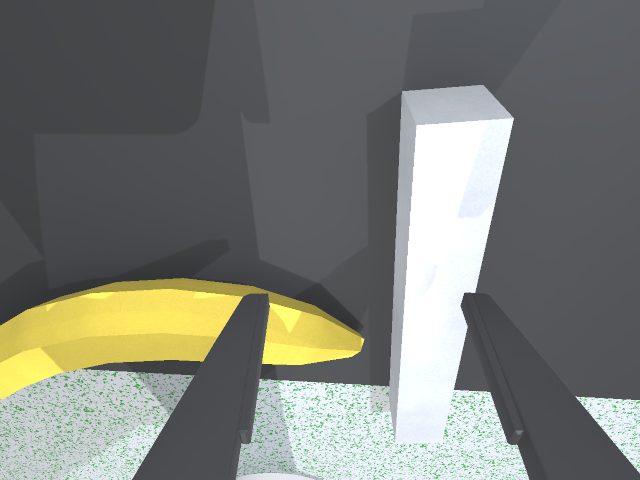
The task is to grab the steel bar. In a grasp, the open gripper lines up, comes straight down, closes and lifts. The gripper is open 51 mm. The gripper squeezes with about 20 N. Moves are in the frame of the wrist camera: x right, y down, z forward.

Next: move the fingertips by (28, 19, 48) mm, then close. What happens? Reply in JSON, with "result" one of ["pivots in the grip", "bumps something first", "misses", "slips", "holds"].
{"result": "holds"}

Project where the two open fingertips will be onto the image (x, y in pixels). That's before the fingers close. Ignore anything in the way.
(357, 329) and (491, 328)
